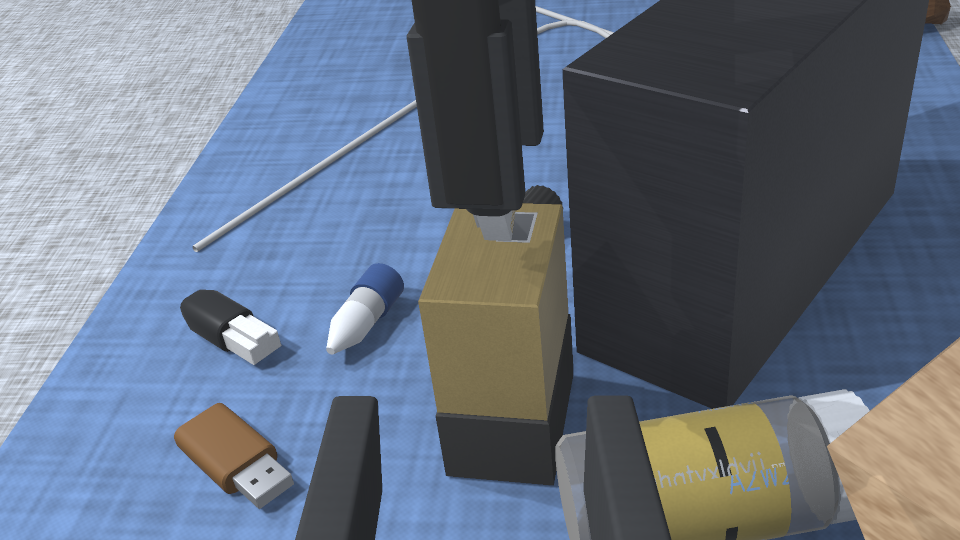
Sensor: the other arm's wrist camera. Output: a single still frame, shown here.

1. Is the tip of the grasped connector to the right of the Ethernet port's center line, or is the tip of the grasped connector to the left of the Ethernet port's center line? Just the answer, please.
Left
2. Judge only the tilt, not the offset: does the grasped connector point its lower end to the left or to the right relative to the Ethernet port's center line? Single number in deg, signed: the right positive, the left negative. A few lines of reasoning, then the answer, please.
Lower end at [501, 220]
10 mm back along its center line: [495, 199]
If it were straight, that would be at [497, 185]
The difference has a component of 3.5 px to the left
At about 4.24 px/mm, that's 3.5 / 4.24 = 0.8 mm
Its rear end leans asin(0.8 / 10) = 5° that way, so its lower end points to the right
Final answer: 5
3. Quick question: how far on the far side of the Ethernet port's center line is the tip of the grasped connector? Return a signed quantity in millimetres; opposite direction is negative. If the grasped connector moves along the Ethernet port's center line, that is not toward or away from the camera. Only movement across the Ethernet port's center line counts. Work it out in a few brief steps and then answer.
Lower end at [501, 220], Ethernet port at [517, 226]
Gap along the axis ≈ 12.6 mm
Pushed straight in, it lands at [505, 261]
Its miss has a component of 33.6 px nearer to the camera
Scale that way ≈ 2.24 px/mm
Offset = 33.6 / 2.24 = 15.0 mm
Final answer: -15.0
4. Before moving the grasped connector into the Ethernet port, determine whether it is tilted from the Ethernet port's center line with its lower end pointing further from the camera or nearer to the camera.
Further
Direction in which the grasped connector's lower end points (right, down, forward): [0.15, 0.43, 0.89]
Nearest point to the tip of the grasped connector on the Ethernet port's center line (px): [513, 186]
